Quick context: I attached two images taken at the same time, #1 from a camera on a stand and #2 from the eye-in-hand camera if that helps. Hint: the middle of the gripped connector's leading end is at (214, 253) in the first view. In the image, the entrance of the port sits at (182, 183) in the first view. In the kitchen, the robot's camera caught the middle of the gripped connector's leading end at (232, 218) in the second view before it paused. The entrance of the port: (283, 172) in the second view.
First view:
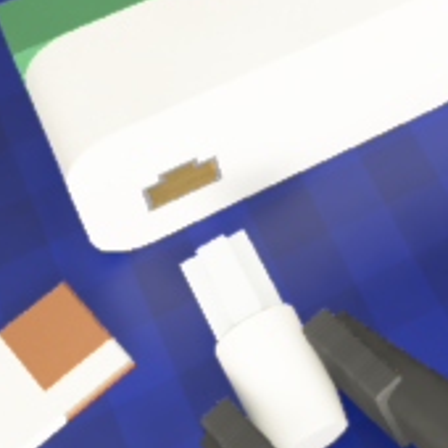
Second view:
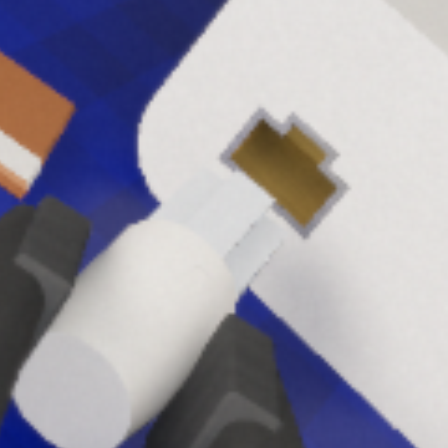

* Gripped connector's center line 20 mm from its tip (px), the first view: (266, 353)
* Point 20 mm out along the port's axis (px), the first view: (225, 277)
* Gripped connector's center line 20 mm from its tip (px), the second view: (152, 304)
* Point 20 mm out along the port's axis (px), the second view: (217, 230)
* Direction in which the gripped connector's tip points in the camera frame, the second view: [0.41, -0.22, 0.88]
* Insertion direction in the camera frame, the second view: [0.40, -0.13, 0.91]
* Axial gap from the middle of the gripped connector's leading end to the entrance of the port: 15 mm
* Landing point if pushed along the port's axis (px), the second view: (279, 177)
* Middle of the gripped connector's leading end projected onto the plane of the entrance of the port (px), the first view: (183, 185)

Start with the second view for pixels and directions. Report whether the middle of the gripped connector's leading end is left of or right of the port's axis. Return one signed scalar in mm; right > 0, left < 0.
0

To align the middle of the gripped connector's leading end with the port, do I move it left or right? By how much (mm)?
0 mm

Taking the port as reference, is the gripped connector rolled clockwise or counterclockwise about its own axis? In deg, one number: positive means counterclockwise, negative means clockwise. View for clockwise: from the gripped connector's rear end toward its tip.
3.0

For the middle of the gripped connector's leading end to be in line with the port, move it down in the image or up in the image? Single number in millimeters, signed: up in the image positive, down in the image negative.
1

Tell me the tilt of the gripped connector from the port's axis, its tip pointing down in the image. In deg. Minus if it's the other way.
-5.6

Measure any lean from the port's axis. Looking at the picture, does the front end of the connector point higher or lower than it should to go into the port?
higher
